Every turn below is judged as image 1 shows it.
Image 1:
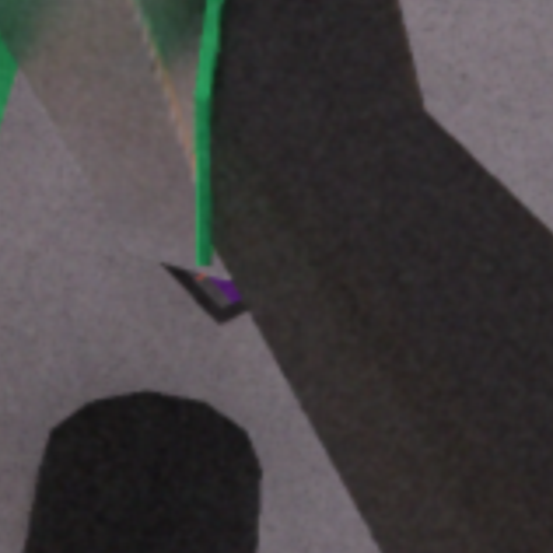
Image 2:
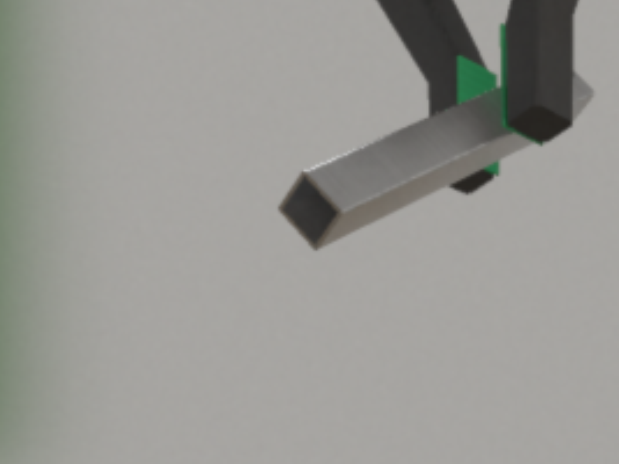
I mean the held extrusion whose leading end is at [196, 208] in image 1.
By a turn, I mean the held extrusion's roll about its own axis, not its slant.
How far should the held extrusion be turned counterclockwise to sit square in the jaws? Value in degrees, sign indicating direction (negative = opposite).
15

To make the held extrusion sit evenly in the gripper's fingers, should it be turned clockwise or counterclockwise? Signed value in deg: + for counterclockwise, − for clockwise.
15
